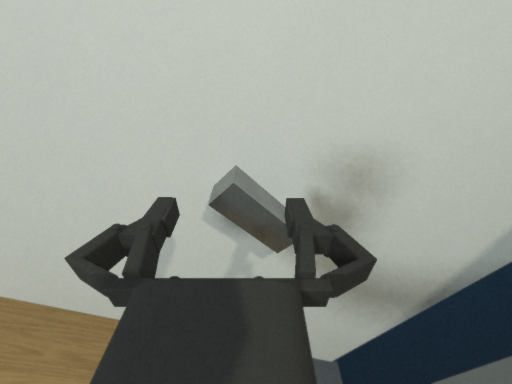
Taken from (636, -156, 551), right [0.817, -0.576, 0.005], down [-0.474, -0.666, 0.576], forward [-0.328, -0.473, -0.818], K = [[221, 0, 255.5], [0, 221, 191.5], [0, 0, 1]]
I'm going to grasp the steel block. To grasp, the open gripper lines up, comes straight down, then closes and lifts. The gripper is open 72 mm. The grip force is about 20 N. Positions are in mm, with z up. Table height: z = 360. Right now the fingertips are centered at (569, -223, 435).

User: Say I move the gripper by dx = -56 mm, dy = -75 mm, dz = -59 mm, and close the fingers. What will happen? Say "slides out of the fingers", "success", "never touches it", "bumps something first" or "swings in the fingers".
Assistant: bumps something first

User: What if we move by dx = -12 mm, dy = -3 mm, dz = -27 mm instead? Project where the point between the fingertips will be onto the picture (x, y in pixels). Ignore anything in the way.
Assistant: (225, 194)

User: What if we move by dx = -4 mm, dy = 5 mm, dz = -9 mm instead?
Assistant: (224, 196)
